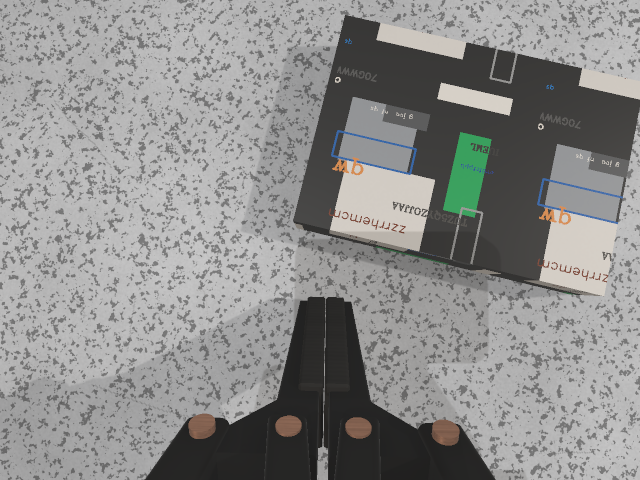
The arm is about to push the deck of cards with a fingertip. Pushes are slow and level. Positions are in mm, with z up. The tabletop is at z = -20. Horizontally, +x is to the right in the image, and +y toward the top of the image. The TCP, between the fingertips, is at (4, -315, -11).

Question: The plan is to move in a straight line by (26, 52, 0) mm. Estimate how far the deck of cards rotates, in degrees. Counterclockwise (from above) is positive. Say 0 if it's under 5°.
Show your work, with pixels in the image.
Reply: The push goes from (325, 322) to (412, 146).
In the image, it goes mostly up.
The center of mass is at (461, 159).
The push's line passes left of the center of mass.
Pushing up, left of the center of mass, turns it clockwise.
Answer: -25

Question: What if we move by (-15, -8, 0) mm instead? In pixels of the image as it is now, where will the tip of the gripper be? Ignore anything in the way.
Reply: (273, 351)

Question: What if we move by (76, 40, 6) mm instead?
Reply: (591, 180)
